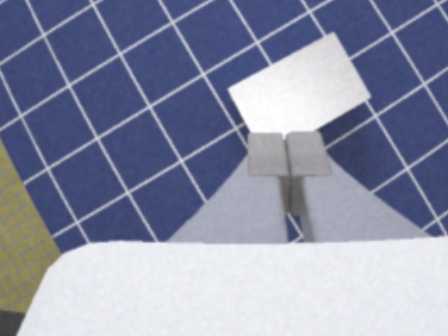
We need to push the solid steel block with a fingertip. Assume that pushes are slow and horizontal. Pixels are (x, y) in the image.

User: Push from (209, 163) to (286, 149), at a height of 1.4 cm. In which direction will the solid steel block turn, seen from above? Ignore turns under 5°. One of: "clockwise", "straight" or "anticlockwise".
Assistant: anticlockwise
